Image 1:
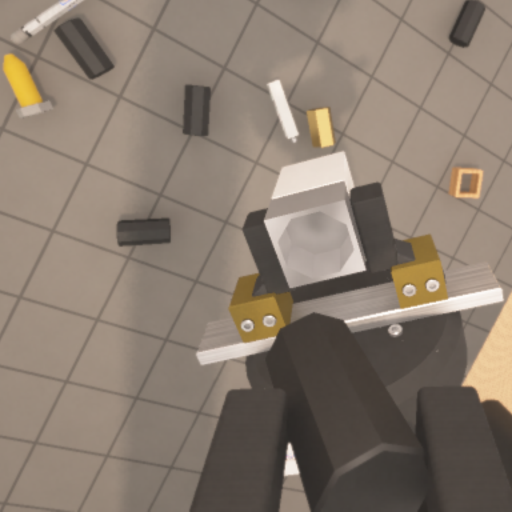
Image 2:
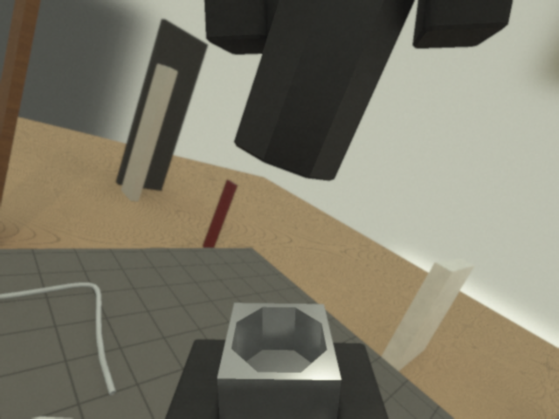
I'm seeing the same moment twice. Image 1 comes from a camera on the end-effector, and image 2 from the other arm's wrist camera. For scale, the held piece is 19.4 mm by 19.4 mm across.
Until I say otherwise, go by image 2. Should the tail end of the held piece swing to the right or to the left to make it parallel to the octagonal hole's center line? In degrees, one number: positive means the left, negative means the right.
20
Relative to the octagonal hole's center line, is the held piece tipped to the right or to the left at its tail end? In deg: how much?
20° right
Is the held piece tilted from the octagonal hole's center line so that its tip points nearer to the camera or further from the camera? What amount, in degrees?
1° further
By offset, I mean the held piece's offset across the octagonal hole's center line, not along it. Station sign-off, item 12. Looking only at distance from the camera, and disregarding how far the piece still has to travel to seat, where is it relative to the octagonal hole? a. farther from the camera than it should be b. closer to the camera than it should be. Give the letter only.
b
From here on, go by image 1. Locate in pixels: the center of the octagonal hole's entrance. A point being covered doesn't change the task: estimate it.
[316, 245]
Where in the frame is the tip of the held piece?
[310, 350]
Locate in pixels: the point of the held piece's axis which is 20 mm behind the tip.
[338, 412]
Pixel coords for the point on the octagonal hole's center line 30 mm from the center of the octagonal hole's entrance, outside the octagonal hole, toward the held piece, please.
[310, 304]
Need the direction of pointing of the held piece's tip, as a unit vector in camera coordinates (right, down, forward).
[-0.35, -0.30, 0.89]
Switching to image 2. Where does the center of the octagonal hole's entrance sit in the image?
[279, 335]
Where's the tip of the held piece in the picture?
[283, 160]
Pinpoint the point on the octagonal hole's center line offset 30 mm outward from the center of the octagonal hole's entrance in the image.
[281, 221]
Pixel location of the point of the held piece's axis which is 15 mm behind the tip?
[313, 81]
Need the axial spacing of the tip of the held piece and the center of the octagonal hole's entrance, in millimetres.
43.8
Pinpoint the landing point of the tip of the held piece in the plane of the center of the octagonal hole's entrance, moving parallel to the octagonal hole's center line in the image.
[279, 344]
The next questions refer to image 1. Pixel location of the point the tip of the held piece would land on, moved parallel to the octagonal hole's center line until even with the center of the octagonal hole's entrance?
[318, 253]
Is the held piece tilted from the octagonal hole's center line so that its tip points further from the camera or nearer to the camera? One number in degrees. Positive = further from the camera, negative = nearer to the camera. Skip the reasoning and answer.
7
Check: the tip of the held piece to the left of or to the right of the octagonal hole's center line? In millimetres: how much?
1.1 mm right
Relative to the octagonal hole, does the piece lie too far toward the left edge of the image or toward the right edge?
It lies too far toward the right edge.
